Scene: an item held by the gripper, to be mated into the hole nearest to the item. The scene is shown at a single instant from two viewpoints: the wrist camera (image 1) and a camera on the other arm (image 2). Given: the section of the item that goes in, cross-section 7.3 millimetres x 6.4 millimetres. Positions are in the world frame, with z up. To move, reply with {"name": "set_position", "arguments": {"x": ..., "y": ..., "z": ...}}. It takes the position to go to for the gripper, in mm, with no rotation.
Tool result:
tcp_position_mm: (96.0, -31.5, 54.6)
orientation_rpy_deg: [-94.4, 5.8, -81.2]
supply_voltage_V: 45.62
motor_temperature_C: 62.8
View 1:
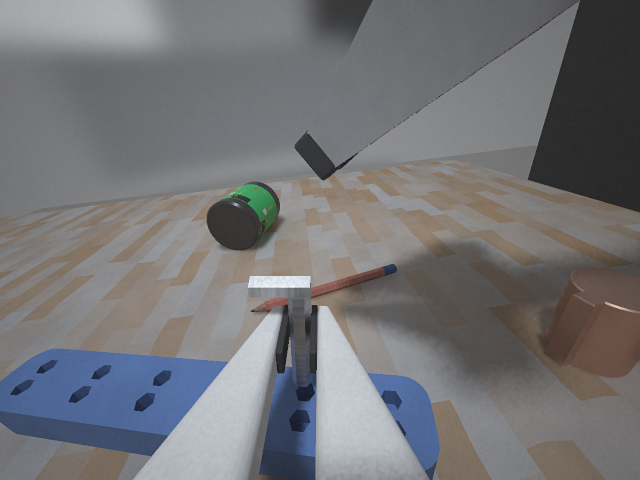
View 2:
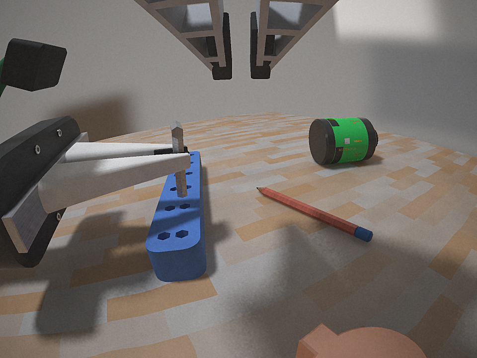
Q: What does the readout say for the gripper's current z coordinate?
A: 54.6

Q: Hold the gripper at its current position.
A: {"name": "set_position", "arguments": {"x": 96.0, "y": -31.5, "z": 54.6}}

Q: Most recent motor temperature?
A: 62.8 C
